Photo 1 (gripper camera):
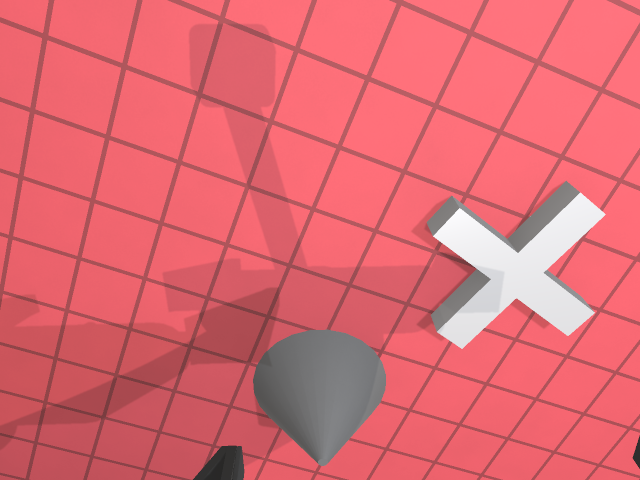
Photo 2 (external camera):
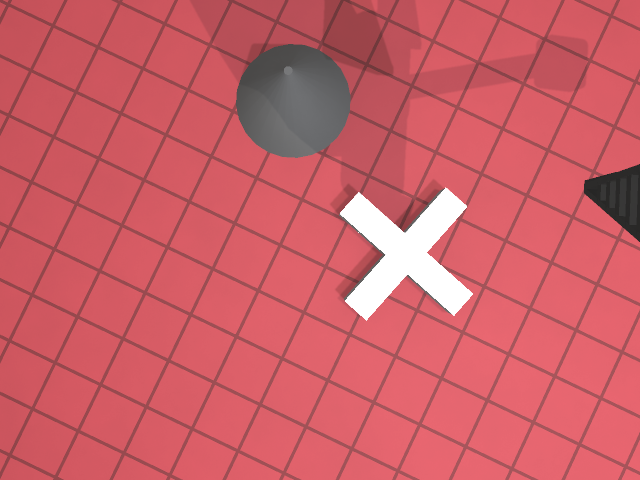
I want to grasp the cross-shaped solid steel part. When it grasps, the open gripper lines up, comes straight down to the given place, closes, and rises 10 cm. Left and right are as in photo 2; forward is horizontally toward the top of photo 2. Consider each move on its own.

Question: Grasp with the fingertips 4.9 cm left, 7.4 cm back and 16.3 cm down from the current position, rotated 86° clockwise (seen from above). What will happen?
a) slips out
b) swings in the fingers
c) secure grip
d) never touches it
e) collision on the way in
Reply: c

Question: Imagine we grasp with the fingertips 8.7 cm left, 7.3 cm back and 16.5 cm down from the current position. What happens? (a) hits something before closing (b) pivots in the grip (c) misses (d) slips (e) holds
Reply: d
